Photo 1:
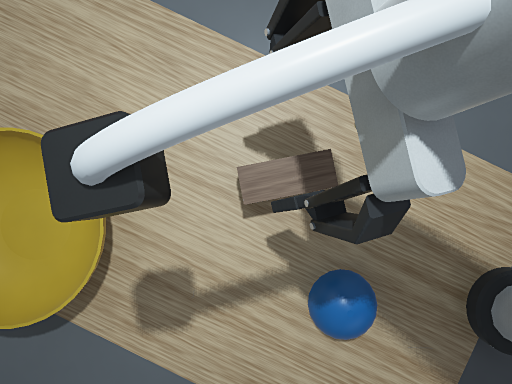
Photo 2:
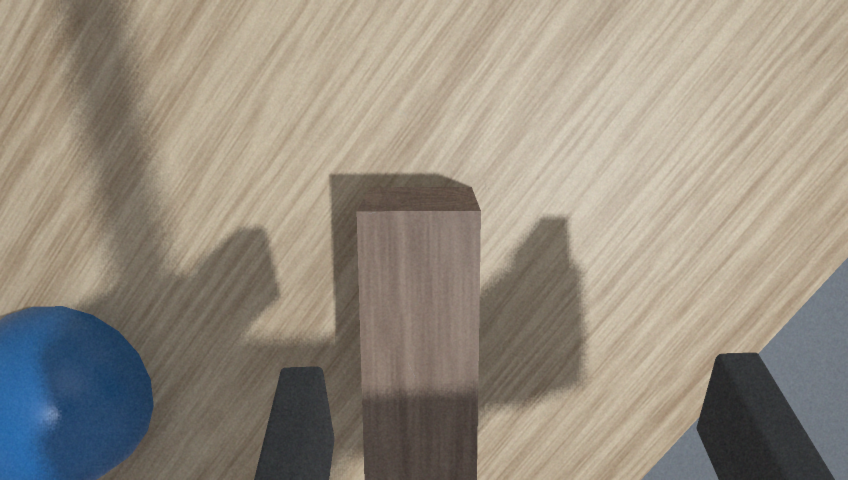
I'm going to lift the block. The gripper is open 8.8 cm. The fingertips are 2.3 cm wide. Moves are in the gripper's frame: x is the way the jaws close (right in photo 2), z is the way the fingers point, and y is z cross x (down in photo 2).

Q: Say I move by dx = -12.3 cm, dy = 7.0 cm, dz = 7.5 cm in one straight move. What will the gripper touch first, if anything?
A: The block

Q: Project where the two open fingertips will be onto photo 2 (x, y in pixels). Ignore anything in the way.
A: (58, 393) and (282, 386)

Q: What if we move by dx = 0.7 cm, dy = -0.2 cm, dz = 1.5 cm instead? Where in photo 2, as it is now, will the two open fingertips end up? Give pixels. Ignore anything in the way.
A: (363, 351) and (713, 340)

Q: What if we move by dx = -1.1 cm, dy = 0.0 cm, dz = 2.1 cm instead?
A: (296, 344) and (633, 333)

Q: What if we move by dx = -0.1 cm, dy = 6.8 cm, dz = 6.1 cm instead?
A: (367, 406) and (607, 399)
